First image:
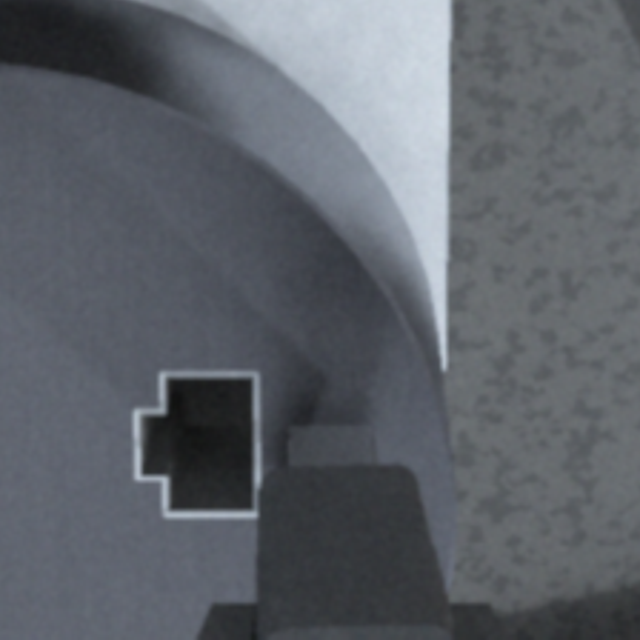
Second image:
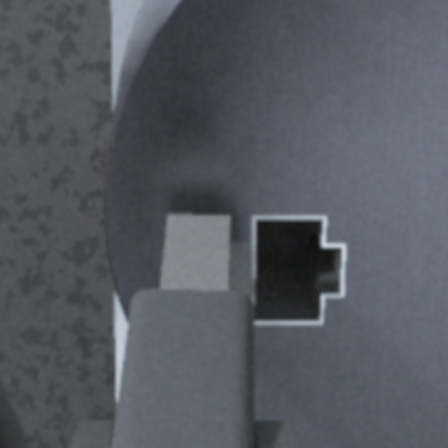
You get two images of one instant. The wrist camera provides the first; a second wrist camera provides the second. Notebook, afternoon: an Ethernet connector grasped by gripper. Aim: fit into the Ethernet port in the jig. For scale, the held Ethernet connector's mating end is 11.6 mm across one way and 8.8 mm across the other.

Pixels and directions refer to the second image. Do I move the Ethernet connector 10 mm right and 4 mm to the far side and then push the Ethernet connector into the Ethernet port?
Not yet. Tilt the Ethernet connector's rear end 4 degrees right and 9 degrees to the near side, pivoting on its tip. Then make that move, and slide it straight in.
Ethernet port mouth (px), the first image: (210, 444)
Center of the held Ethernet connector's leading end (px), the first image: (331, 495)
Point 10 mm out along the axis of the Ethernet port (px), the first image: (200, 509)
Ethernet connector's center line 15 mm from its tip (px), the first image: (339, 570)
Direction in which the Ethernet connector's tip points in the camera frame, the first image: [-0.05, -0.05, 1.00]
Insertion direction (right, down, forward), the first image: [0.00, -0.22, 0.98]
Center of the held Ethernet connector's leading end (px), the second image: (198, 259)
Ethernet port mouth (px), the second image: (288, 270)
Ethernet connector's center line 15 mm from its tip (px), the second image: (192, 353)
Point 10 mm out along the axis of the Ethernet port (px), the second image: (296, 316)
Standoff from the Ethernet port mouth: 3 mm
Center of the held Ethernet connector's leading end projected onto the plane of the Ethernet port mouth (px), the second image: (198, 246)
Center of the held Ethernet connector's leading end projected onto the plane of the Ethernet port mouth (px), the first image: (331, 476)

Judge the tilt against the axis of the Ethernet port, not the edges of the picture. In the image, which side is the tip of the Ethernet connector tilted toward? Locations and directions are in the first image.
Left

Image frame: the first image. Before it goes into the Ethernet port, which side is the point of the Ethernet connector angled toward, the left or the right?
It's angled toward the left.

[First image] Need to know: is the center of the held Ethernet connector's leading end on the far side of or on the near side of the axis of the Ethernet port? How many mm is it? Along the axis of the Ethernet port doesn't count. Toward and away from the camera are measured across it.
2 mm to the far side

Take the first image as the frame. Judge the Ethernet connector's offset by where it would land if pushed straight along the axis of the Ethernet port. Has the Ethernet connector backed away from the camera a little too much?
Yes
